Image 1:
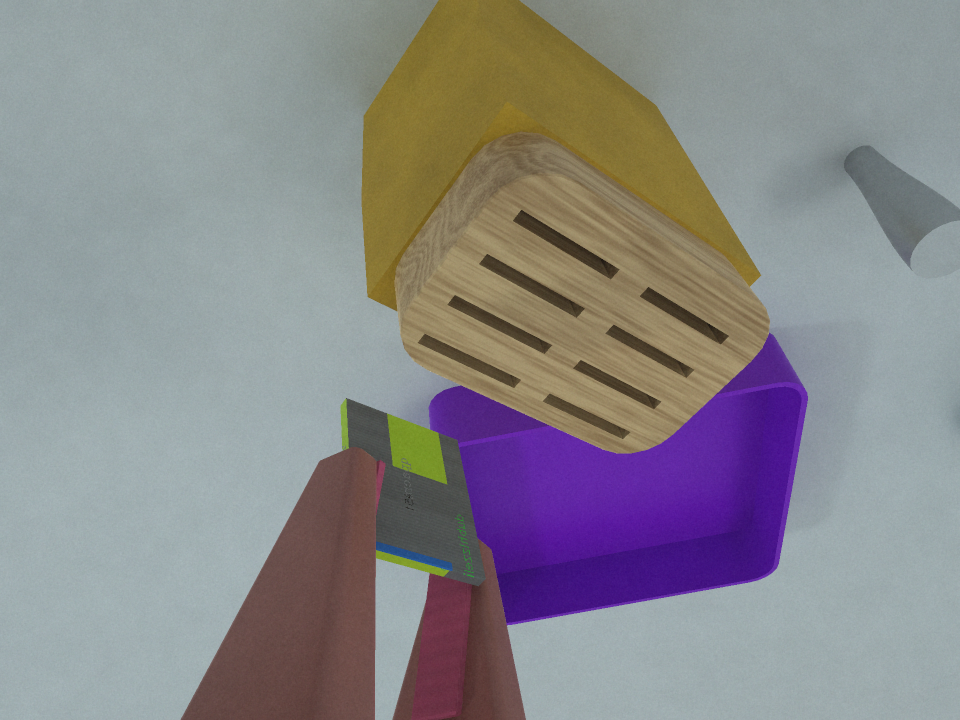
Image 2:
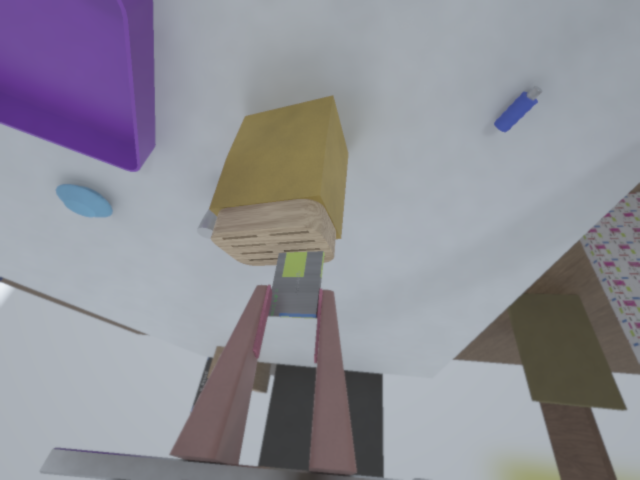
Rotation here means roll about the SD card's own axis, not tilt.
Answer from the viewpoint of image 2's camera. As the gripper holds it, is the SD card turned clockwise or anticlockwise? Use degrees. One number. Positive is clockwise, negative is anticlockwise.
-19

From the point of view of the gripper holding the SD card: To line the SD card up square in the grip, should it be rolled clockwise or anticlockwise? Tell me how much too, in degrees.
19 deg clockwise

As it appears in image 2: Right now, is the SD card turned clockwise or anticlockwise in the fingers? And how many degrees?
19 deg anticlockwise

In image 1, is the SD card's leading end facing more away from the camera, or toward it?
away

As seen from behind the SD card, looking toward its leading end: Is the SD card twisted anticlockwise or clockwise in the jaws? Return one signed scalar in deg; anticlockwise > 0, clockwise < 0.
19
